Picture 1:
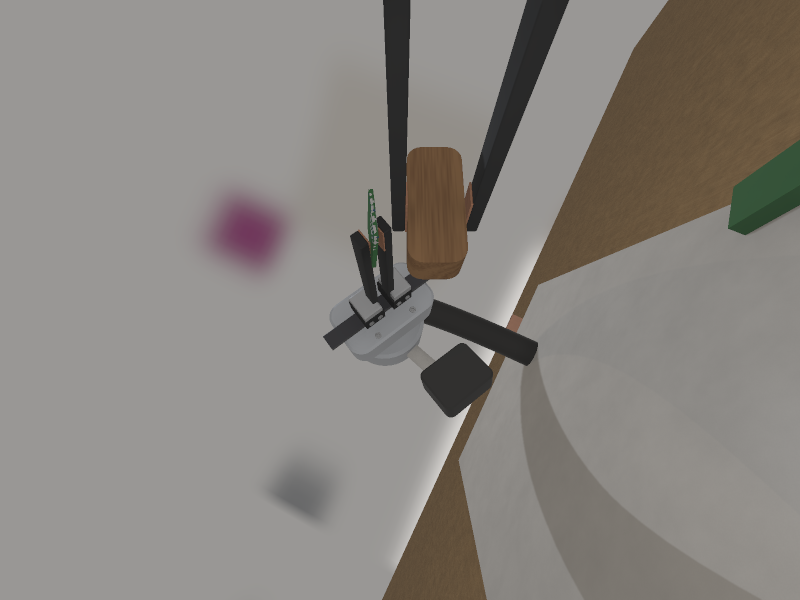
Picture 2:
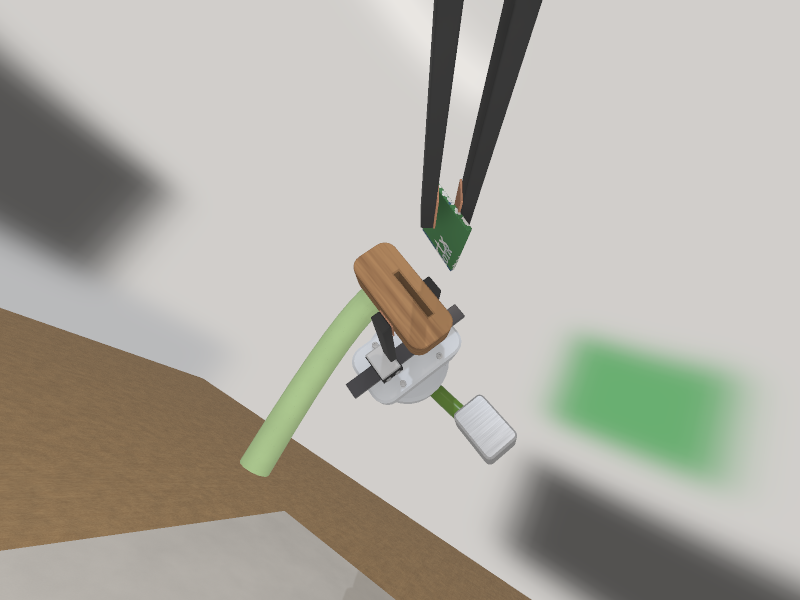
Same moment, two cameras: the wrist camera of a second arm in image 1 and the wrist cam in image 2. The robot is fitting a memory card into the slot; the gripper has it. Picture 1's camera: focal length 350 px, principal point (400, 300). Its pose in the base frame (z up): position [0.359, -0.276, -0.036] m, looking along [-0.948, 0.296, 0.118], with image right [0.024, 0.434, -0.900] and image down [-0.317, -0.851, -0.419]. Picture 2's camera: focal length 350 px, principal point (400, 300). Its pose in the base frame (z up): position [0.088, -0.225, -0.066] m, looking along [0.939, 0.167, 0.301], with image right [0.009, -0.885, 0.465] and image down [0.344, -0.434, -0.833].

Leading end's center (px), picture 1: (373, 211)
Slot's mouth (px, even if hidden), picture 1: (423, 230)
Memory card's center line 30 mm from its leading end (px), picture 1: (371, 244)
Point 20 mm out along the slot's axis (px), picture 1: (420, 251)
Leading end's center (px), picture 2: (437, 249)
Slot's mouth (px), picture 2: (413, 293)
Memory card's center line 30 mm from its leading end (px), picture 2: (450, 208)
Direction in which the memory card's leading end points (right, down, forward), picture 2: [-0.06, 0.38, 0.92]
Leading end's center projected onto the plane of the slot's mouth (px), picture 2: (437, 250)
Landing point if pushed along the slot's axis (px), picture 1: (373, 210)
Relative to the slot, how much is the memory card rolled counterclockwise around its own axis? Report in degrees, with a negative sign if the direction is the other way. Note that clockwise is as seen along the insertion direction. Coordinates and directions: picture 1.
-7
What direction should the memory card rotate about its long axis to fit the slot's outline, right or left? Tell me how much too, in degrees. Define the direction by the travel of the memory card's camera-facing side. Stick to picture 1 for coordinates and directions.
Left, 7 deg
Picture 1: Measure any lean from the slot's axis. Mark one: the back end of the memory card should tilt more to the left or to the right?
right
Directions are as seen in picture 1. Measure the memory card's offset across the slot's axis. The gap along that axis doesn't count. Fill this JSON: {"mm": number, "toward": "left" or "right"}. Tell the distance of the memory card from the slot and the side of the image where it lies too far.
{"mm": 21.2, "toward": "left"}
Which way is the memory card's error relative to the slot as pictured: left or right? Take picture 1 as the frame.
Left
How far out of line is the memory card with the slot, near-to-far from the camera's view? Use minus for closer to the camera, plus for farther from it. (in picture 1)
+9.8 mm
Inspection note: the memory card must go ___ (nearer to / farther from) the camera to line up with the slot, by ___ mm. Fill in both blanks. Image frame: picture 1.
Nearer to, 9.8 mm
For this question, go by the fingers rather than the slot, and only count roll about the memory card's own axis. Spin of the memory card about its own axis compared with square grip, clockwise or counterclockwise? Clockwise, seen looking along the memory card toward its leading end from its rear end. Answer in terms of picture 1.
Counterclockwise
